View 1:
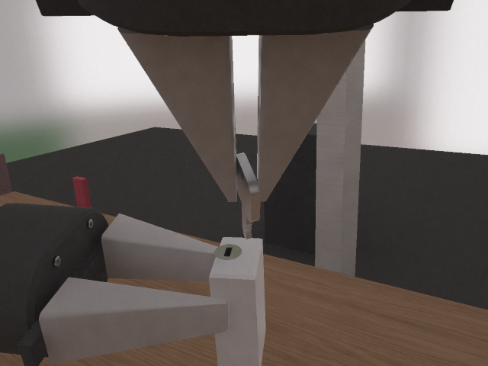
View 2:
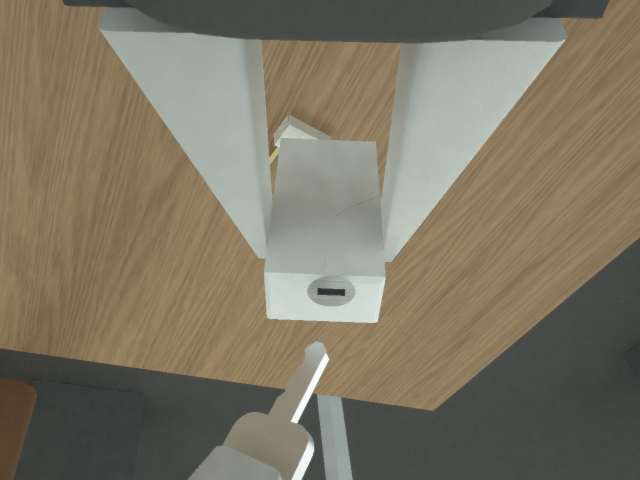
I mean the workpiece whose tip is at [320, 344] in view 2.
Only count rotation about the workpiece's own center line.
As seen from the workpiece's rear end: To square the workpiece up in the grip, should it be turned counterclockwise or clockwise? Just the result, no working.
clockwise

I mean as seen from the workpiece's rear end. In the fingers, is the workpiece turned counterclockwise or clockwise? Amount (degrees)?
counterclockwise, 17°
